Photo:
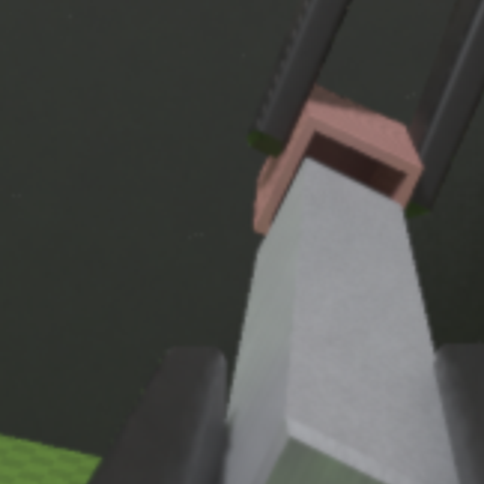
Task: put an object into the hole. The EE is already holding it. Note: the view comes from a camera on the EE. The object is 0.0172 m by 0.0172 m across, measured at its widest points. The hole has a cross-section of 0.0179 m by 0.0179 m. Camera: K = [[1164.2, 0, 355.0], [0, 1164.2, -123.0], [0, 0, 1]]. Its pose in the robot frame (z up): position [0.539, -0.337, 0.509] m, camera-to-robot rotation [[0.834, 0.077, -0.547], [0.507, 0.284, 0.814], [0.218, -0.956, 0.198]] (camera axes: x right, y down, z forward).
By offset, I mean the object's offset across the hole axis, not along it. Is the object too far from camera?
Yes
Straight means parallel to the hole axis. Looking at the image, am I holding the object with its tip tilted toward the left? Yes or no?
No
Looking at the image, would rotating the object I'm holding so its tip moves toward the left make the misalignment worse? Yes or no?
No
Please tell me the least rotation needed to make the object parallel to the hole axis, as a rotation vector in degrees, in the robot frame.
[1, 0, 2]
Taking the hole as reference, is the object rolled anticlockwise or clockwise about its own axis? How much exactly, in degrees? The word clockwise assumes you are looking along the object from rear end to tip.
Clockwise, 1°
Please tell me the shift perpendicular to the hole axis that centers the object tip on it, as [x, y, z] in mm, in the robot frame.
[1.4, 0.5, 2.1]
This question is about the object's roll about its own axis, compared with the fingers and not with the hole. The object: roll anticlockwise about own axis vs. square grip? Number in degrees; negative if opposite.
-27
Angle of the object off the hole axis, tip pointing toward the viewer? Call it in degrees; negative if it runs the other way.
-1
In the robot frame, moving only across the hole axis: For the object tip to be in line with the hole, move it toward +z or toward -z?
+z
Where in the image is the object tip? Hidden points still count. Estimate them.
[329, 226]
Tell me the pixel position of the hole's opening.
[338, 198]
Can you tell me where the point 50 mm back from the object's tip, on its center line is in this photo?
[329, 351]
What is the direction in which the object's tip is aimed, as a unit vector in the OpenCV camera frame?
[-0.02, 0.00, 1.00]
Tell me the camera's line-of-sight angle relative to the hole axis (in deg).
16°
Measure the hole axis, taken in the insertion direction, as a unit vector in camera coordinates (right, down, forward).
[-0.06, -0.01, 1.00]
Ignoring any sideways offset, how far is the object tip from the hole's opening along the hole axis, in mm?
10 mm
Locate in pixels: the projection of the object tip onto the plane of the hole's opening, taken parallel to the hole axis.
[327, 209]
